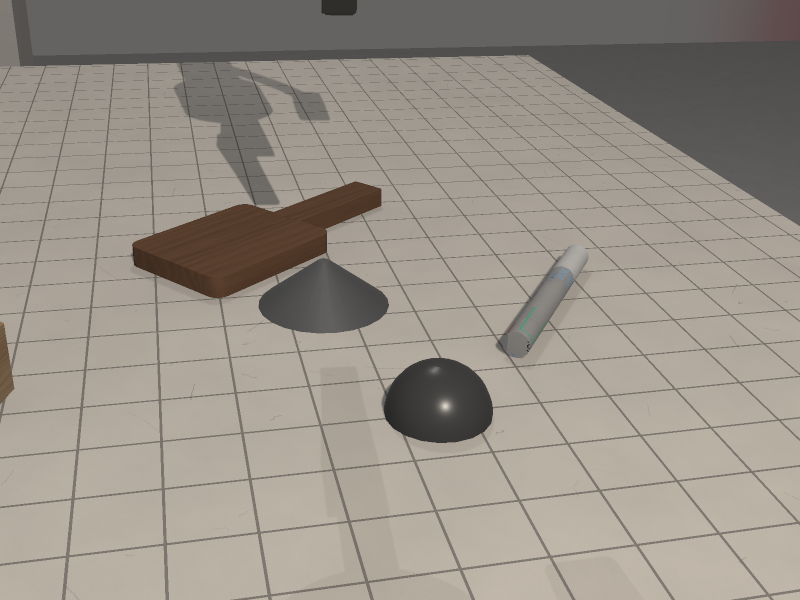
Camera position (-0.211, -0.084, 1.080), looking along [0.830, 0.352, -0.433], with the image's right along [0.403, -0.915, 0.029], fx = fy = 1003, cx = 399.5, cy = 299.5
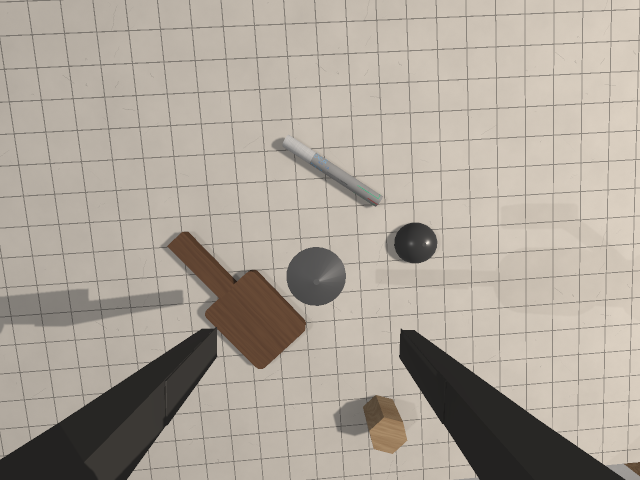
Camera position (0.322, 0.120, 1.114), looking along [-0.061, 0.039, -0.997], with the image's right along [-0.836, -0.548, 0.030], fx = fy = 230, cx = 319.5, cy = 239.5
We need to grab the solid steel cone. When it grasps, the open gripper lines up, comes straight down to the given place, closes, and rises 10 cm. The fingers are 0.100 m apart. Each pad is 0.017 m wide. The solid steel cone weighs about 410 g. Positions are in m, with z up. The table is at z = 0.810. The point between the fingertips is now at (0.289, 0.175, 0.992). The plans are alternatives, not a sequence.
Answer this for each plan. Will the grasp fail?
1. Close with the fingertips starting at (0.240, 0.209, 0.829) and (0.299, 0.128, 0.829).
Yes.
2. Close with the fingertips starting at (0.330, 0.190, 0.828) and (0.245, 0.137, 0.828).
Yes.
